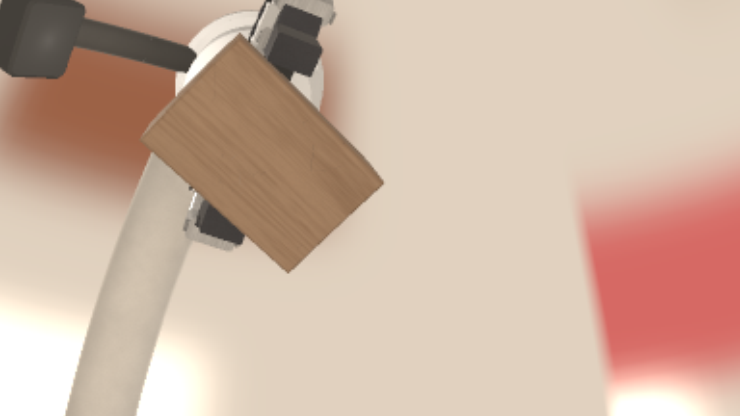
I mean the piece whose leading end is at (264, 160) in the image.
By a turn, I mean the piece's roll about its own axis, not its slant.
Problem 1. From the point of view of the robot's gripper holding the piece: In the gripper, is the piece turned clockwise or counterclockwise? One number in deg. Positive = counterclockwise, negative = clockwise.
24
